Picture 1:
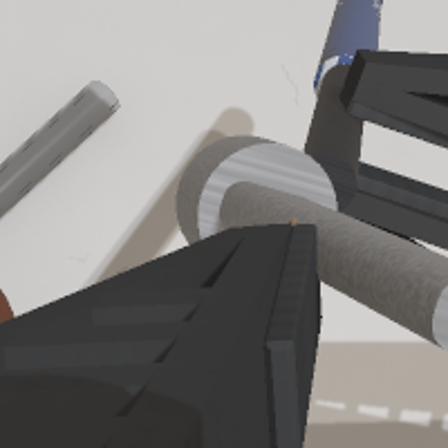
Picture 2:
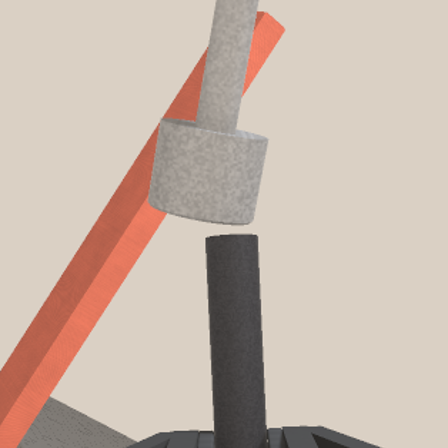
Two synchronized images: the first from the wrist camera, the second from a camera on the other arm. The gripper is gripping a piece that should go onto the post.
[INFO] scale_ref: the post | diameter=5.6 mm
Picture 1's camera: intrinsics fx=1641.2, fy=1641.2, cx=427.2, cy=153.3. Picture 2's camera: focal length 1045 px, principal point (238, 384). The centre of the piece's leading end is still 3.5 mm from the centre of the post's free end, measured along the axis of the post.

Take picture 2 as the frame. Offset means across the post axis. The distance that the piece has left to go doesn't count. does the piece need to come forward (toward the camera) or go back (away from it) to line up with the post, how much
forward, 6.6 mm

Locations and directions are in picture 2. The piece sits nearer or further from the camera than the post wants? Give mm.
Further, 6.6 mm.

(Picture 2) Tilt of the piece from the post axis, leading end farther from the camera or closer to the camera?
farther

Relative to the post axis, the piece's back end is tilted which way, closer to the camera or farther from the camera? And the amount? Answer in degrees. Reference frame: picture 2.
closer, 16°

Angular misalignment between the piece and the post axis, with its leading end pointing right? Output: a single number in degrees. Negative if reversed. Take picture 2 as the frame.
-13

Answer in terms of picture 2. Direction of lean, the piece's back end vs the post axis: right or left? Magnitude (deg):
right, 13°

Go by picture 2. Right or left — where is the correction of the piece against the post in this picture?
Right

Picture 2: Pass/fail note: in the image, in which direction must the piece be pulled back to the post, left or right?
Right
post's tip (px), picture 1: (326, 184)
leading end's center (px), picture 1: (242, 202)
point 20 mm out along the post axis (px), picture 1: (315, 243)
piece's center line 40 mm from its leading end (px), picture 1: (387, 271)
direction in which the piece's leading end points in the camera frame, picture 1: [-0.34, -0.09, 0.94]
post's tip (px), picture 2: (231, 237)
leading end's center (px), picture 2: (200, 213)
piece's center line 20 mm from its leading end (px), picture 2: (232, 25)
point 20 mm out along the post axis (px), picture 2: (222, 44)
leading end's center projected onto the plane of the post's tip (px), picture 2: (201, 244)
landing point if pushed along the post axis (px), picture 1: (245, 192)
